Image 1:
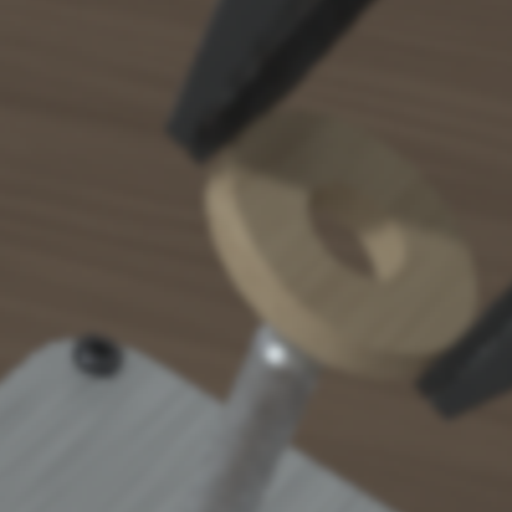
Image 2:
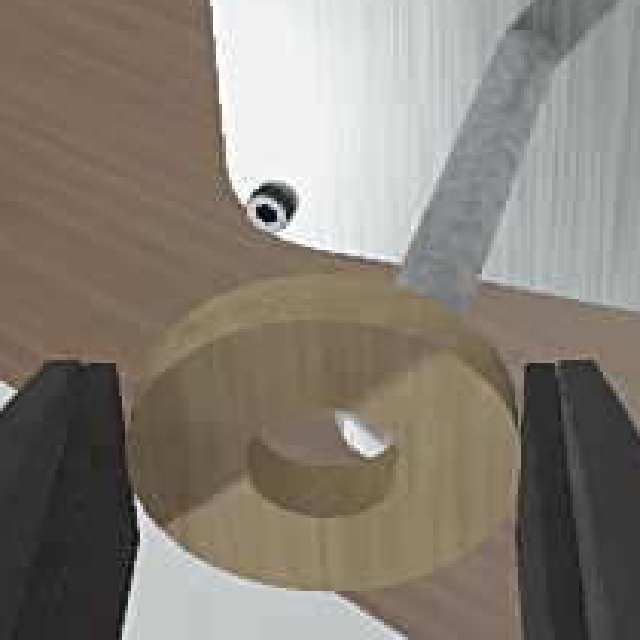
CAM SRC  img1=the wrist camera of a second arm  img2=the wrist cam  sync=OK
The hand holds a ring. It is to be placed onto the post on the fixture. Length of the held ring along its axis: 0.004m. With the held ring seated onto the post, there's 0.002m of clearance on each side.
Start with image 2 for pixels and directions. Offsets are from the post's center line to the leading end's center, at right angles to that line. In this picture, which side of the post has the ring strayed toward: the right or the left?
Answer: It has strayed toward the left.
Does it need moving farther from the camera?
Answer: Yes.
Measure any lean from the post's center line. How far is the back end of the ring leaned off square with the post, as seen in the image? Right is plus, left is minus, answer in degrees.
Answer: 16°
